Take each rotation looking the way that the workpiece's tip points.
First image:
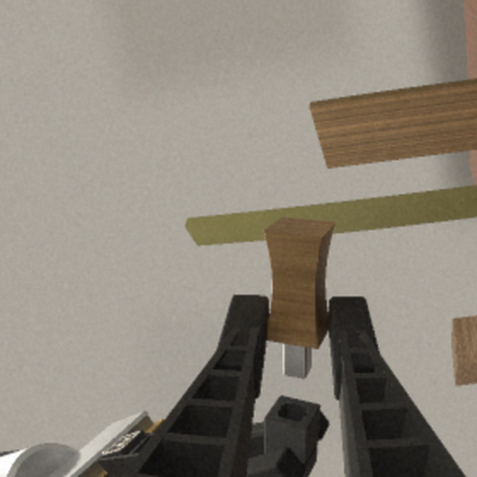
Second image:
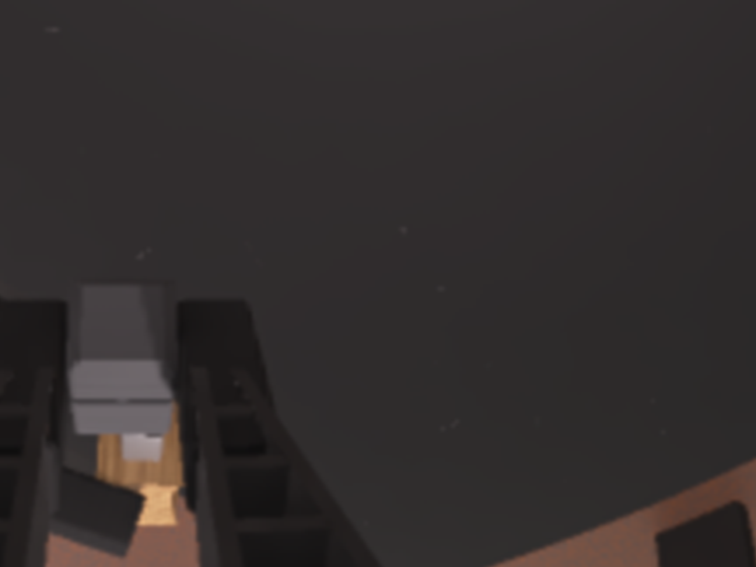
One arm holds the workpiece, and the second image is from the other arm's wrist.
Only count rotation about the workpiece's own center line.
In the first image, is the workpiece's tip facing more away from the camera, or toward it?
Away
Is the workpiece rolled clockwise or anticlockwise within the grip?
Clockwise
